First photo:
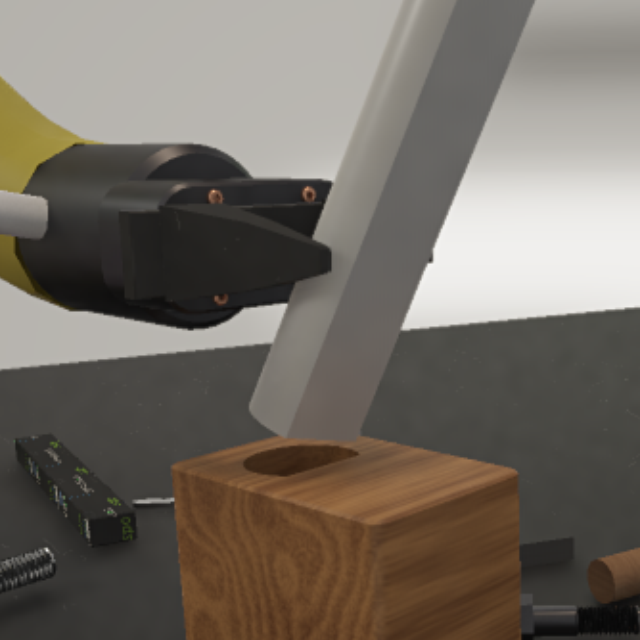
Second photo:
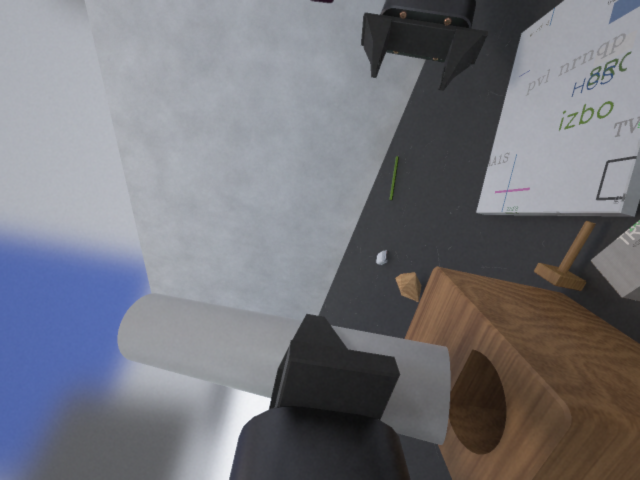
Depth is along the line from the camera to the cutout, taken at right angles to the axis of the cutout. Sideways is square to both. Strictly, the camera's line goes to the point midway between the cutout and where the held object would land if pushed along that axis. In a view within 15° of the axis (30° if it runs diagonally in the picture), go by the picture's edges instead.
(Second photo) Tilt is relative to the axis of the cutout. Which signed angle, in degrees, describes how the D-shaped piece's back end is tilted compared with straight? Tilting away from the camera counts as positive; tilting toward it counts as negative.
+24°
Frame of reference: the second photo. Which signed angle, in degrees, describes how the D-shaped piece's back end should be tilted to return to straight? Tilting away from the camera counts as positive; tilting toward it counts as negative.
-24°
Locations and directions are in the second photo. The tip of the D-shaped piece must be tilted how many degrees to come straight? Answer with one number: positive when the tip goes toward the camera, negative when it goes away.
-24°
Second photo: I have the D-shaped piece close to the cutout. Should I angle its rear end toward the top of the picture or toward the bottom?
Bottom
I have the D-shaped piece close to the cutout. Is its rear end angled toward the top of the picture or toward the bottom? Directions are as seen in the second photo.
Top
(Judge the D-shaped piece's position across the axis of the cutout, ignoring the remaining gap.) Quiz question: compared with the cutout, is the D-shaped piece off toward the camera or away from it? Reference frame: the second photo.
Away from it
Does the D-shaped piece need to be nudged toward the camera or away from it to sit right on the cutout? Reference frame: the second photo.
Toward it
